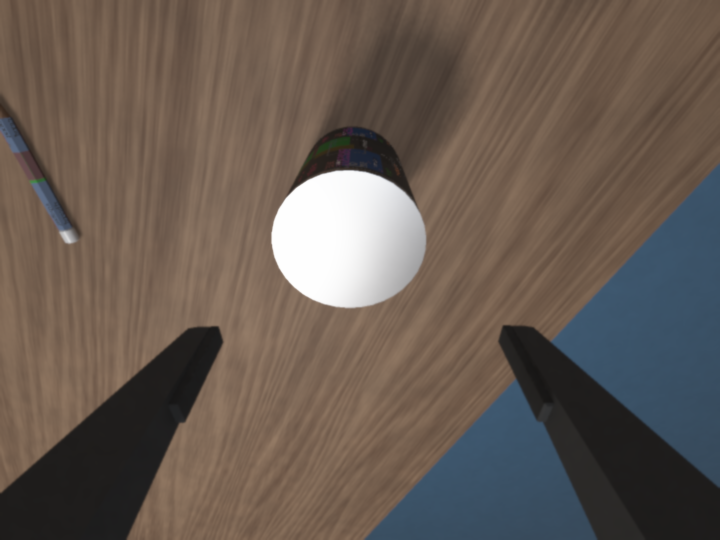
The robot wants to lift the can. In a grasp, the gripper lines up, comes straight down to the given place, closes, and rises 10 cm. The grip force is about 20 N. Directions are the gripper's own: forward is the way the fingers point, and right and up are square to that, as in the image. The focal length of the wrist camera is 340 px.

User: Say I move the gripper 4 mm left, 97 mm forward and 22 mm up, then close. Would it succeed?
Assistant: No.
